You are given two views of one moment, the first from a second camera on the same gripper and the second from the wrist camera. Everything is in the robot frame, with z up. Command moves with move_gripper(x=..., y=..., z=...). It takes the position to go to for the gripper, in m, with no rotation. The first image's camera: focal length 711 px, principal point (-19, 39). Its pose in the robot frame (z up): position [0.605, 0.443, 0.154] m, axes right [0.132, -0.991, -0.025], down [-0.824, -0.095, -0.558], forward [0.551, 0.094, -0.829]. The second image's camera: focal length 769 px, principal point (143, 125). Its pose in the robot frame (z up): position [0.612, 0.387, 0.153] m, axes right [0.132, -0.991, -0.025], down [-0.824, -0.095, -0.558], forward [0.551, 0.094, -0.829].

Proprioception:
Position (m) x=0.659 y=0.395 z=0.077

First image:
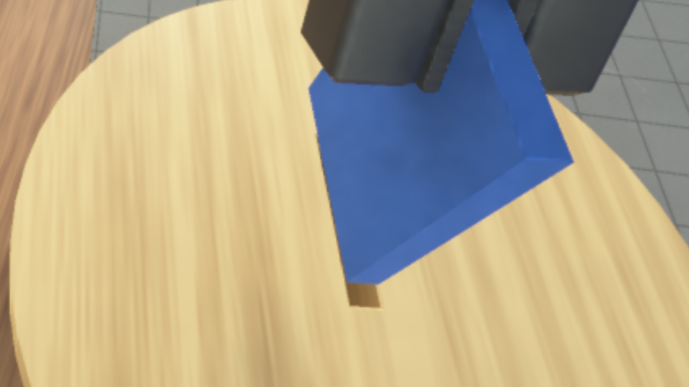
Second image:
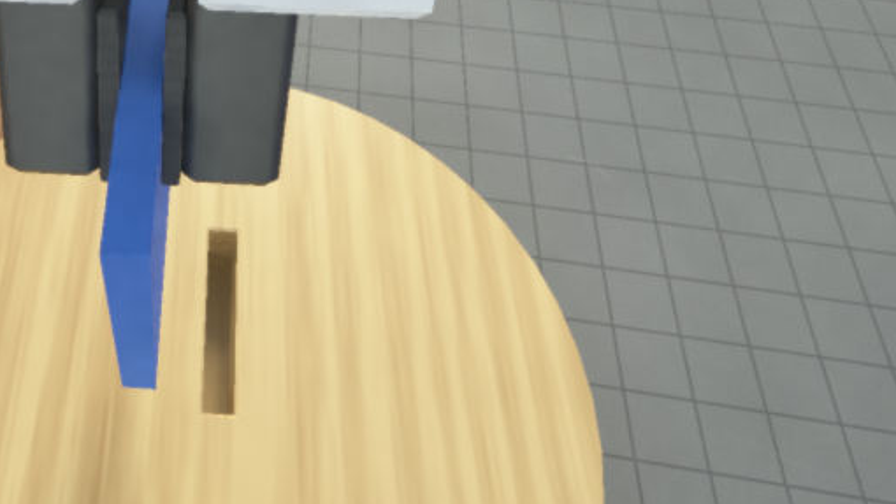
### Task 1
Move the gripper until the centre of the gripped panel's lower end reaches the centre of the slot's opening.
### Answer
move_gripper(x=0.664, y=0.383, z=0.051)
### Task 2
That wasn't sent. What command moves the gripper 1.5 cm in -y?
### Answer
move_gripper(x=0.659, y=0.380, z=0.077)
